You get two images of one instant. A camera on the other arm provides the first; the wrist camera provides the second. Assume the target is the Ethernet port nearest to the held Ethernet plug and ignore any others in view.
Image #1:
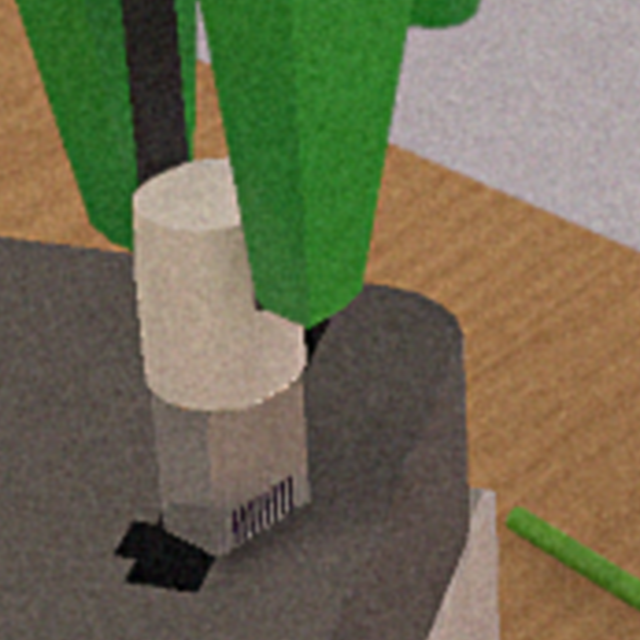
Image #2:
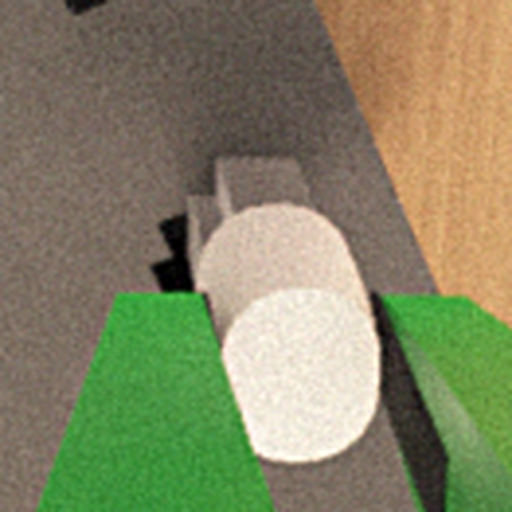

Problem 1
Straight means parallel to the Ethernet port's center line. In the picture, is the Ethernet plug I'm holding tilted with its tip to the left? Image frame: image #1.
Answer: Yes
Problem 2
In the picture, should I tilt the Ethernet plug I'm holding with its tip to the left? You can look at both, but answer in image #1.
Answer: No
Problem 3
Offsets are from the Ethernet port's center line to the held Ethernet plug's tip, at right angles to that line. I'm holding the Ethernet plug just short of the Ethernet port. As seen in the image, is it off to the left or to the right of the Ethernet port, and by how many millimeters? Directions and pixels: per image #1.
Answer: To the right, 5.2 mm
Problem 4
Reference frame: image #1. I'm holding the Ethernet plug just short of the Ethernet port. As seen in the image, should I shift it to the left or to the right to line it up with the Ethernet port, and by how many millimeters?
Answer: To the left, 5.2 mm
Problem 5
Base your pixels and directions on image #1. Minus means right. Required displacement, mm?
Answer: 5.2 mm
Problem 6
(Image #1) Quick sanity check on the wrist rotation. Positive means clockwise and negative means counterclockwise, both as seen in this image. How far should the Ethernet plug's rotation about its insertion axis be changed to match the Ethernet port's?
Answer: -25°
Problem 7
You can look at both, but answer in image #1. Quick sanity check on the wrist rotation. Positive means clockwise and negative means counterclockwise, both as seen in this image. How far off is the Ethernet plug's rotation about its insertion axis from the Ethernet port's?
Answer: 25°
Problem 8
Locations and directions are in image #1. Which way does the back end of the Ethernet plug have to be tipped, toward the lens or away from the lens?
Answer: Toward the lens
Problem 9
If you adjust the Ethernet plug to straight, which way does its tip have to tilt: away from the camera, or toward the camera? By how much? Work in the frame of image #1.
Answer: Away from the camera, 4 degrees
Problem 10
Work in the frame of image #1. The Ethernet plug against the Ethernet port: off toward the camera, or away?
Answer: away
